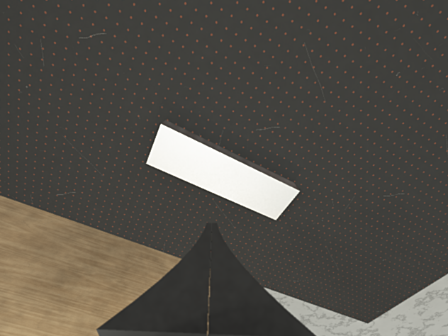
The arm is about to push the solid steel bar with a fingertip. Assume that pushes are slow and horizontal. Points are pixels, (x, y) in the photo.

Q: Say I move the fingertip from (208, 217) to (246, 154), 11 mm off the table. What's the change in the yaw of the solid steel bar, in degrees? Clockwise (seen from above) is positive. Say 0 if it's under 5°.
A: -37
